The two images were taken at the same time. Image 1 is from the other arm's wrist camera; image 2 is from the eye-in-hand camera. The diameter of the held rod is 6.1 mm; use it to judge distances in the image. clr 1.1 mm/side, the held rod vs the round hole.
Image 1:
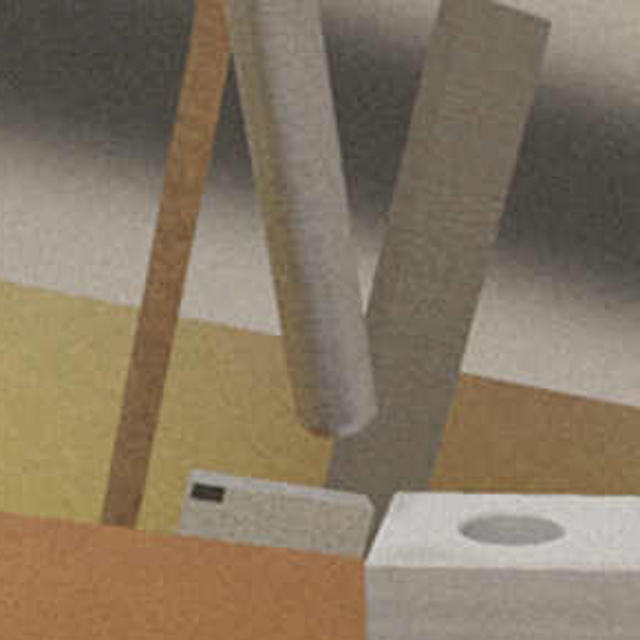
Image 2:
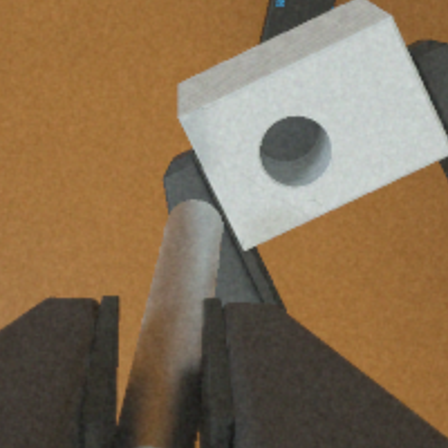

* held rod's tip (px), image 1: (339, 429)
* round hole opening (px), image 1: (513, 527)
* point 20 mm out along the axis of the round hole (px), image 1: (515, 266)
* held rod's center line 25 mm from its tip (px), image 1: (283, 79)
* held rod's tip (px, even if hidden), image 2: (195, 223)
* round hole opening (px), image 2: (296, 151)
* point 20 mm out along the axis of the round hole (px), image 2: (314, 193)
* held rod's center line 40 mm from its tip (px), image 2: (163, 396)
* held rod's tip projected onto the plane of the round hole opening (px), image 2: (194, 205)
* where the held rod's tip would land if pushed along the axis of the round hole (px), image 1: (342, 526)
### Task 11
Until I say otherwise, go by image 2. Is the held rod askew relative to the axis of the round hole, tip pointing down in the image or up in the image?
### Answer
up
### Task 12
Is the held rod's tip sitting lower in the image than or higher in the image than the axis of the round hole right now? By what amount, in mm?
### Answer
lower, 6.3 mm
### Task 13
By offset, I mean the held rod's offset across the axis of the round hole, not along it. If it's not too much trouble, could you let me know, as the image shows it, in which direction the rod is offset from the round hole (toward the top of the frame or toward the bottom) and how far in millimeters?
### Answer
Toward the bottom of the frame, 6.3 mm
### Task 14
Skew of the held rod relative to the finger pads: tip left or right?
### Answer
right
